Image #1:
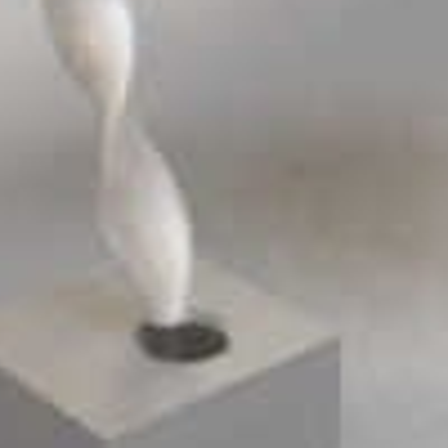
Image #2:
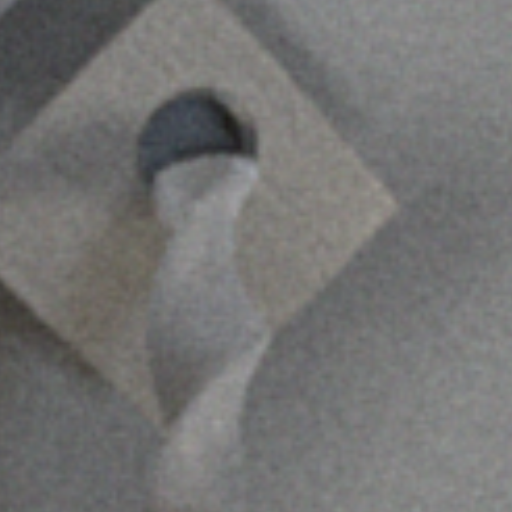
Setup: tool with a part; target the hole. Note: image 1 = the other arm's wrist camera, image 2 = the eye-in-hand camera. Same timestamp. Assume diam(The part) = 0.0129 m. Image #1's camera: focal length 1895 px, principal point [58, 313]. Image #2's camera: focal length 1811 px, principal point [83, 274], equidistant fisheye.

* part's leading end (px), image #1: [170, 319]
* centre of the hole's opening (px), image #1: [186, 336]
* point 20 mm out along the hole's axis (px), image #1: [183, 217]
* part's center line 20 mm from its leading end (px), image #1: [136, 191]
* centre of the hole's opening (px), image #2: [197, 152]
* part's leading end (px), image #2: [205, 177]
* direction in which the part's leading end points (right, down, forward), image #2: [0.05, -0.58, 0.81]
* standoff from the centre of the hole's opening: 3 mm
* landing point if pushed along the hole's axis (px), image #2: [196, 170]
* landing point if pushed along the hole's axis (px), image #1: [171, 335]
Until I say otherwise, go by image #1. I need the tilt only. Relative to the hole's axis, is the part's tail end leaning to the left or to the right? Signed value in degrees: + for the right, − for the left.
-13.3
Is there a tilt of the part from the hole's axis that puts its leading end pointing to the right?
yes
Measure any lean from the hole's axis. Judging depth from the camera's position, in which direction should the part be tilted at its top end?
Toward the camera's position
